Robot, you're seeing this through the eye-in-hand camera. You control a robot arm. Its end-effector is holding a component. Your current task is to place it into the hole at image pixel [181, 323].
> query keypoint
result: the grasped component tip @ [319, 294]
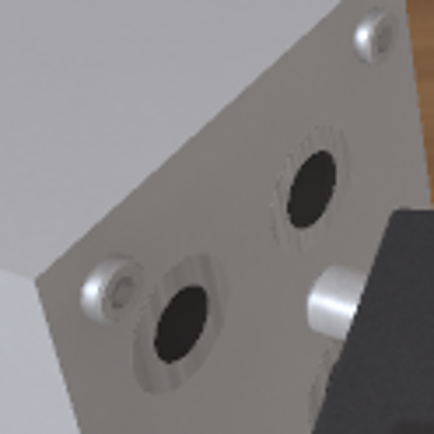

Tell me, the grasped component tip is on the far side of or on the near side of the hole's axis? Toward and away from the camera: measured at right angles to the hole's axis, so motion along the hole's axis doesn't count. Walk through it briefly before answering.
Tip at [319, 294], hole at [181, 323]
Gap along the axis ≈ 8.1 mm
Pushed straight in, it lands at [231, 267]
Its miss has a component of 24.7 px to the far side
Scale that way ≈ 7.04 px/mm
Offset = 24.7 / 7.04 = 3.5 mm
Answer: far side

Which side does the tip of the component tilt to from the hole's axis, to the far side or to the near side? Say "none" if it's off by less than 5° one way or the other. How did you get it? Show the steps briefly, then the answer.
If it were straight, the component would be seen about 61° from end-on
It's seen about 61° from end-on
Its tail end leans 61 - 61 = 0°
Answer: none
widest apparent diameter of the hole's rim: 85 px
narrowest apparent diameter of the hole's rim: 45 px
